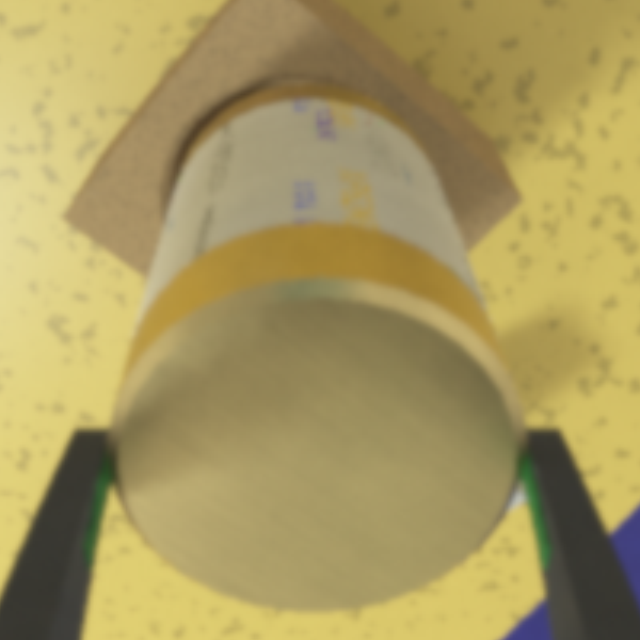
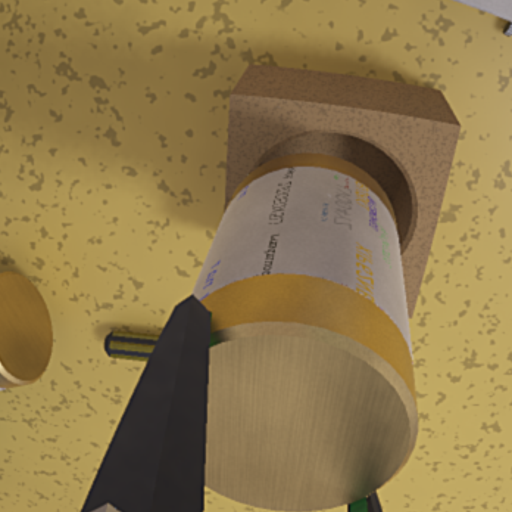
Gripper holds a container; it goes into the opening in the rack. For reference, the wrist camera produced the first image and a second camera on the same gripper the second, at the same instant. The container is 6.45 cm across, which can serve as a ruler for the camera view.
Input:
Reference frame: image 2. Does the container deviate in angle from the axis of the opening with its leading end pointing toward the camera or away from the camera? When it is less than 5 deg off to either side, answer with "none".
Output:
none

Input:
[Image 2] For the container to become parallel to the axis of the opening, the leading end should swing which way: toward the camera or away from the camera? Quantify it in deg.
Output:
Toward, 1 deg

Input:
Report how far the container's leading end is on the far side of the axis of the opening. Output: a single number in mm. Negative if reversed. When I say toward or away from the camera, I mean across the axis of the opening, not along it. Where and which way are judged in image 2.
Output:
+0.3
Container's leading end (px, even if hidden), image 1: (307, 207)
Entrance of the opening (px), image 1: (293, 203)
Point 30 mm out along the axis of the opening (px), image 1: (291, 251)
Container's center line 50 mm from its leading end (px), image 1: (311, 302)
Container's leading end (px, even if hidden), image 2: (310, 231)
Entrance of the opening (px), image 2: (328, 213)
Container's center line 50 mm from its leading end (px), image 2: (300, 305)
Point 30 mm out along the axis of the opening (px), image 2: (326, 250)
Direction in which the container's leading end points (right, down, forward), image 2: [0.09, -0.68, 0.73]
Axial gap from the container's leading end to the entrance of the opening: 15.7 mm
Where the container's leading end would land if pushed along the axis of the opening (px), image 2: (312, 212)
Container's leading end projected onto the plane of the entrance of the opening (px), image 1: (308, 184)
